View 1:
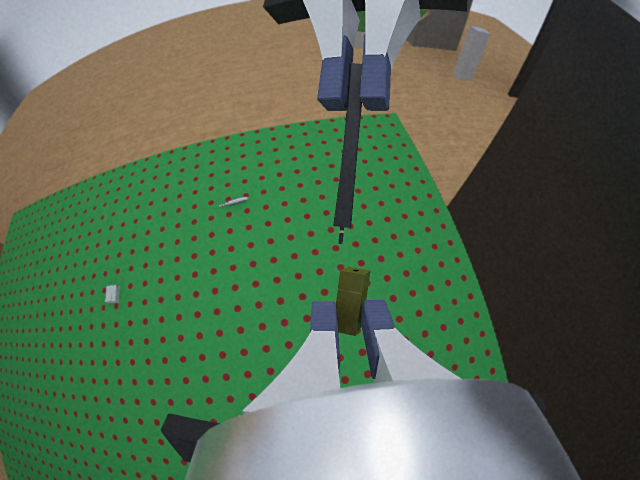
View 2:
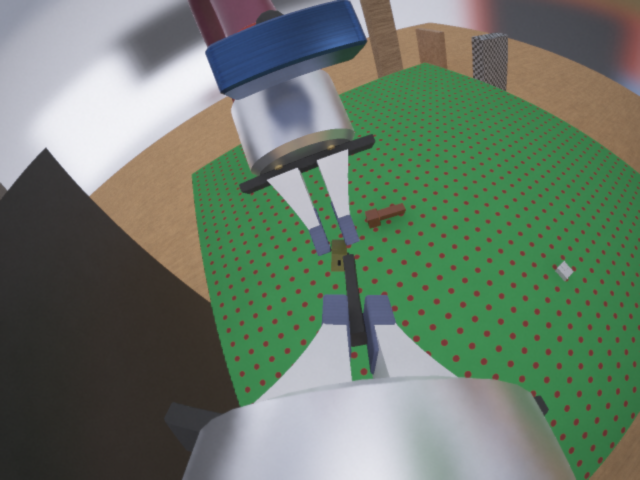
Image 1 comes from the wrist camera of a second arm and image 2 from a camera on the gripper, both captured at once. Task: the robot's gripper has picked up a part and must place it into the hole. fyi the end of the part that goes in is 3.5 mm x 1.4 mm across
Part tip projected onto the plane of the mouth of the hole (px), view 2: (347, 247)
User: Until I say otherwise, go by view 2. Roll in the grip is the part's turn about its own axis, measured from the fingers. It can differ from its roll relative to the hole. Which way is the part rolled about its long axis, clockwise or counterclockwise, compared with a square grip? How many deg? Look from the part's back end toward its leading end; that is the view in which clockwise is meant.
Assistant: Hard to tell from this view: somewhere between 5 degrees clockwise and 39 degrees counterclockwise. A closer look or another angle would help.
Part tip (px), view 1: (340, 243)
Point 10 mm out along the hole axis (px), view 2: (339, 270)
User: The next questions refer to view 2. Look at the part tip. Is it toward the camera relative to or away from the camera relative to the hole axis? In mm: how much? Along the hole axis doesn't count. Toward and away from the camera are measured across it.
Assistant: Toward, 9.3 mm
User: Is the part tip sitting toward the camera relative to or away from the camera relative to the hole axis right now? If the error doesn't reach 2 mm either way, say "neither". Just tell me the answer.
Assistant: Toward
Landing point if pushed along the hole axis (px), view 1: (336, 272)
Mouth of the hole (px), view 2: (339, 263)
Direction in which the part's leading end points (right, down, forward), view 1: [-0.11, 0.99, 0.07]
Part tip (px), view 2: (348, 255)
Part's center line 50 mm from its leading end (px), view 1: (354, 105)
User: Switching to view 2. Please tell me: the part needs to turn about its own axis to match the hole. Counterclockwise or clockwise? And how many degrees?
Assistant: Can't tell exactly from this view: probably between 51 degrees clockwise and 7 degrees clockwise. I'd look again from closer, or from another side.
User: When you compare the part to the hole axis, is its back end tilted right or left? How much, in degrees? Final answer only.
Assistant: 0 degrees
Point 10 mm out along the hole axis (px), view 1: (359, 244)
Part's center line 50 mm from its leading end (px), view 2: (355, 310)
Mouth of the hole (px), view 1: (355, 270)
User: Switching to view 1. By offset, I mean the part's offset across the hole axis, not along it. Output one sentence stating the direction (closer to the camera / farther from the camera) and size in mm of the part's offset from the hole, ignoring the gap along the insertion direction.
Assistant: The part is 8.5 mm closer to the camera.
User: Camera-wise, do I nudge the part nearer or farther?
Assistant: farther
